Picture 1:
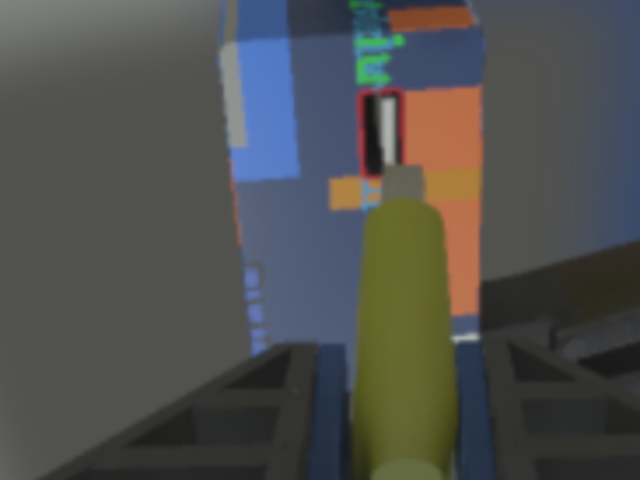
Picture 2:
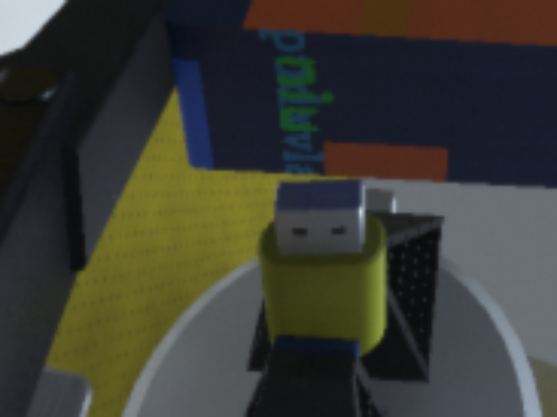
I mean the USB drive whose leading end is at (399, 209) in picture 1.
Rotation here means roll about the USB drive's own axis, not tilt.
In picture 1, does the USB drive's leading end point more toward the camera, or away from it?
away

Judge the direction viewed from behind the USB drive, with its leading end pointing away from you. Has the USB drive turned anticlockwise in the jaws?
no
